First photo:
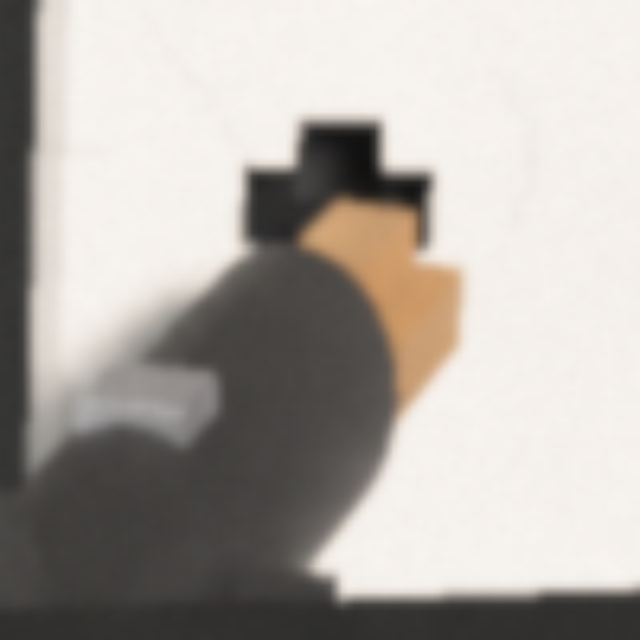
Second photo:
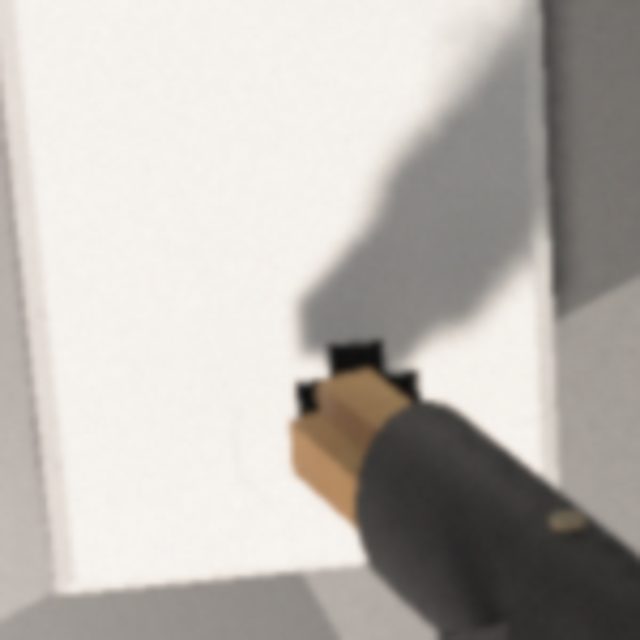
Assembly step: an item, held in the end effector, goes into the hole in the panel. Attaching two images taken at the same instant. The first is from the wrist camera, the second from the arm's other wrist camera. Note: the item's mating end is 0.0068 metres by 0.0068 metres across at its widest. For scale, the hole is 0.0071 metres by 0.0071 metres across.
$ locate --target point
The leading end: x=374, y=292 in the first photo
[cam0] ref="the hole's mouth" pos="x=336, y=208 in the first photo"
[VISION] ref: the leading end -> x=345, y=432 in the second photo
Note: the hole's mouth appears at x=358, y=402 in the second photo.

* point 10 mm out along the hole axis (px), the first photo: x=332, y=307
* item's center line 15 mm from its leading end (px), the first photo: x=247, y=438
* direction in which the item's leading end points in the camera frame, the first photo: [0.41, -0.46, 0.79]
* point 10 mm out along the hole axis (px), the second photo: x=382, y=470
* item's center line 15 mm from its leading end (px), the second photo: x=461, y=531
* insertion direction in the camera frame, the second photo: [-0.19, -0.50, 0.84]
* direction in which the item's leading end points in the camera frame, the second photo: [-0.46, -0.46, 0.76]
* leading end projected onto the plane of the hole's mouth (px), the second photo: x=331, y=390
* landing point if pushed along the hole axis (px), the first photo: x=375, y=230
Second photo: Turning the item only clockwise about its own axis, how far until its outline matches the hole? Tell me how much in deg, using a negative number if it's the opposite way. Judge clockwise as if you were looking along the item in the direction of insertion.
0
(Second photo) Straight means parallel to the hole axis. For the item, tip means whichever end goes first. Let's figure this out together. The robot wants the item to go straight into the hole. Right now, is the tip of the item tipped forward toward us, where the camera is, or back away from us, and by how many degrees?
Forward toward us, 5 degrees.
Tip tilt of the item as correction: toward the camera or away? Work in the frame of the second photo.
As correction, the tip should be tilted 5° away from the camera.
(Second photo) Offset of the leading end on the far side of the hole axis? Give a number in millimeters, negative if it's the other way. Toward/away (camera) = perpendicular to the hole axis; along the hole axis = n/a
-1.2
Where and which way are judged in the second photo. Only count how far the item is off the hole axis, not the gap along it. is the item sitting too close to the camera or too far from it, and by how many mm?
too close to the camera, 1.2 mm
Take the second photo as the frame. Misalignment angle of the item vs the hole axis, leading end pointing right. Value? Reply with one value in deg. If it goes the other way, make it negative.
-16
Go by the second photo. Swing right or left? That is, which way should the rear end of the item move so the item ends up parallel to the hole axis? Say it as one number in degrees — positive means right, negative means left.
-16
